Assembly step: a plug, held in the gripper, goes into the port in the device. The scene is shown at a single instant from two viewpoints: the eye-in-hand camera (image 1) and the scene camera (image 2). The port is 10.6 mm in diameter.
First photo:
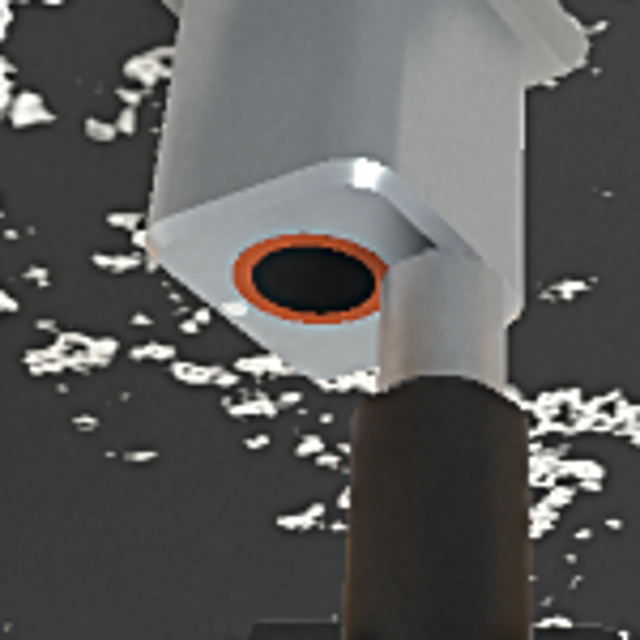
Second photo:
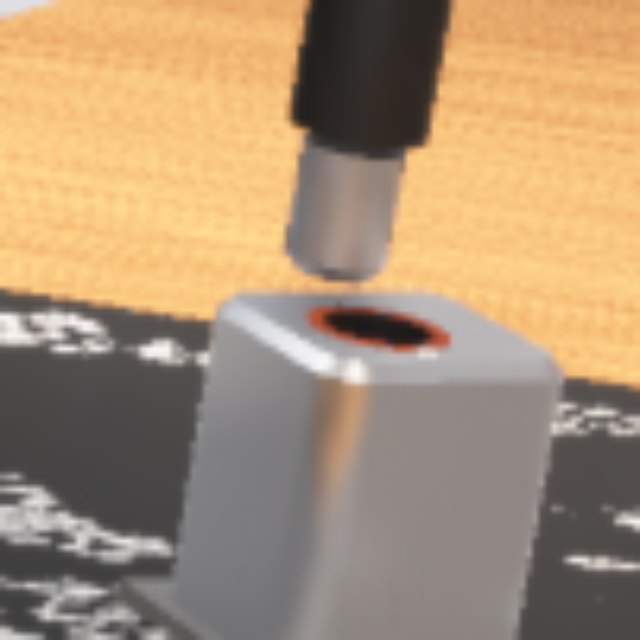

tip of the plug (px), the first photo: (442, 272)
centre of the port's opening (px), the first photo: (313, 280)
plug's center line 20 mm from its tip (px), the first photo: (439, 495)
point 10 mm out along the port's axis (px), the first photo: (304, 382)
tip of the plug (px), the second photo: (331, 272)
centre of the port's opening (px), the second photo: (378, 328)
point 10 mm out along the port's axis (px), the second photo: (395, 224)
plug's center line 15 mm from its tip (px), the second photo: (359, 120)
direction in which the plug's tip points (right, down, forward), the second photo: [-0.16, 0.96, 0.23]
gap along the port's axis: 1.8 mm
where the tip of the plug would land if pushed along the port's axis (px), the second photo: (328, 290)
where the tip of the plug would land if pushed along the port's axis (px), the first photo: (443, 254)

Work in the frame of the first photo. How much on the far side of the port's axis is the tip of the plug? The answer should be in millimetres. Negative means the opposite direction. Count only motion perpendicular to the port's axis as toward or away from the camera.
-5.1

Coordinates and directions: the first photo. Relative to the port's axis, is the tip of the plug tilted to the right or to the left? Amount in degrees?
left, 1 deg
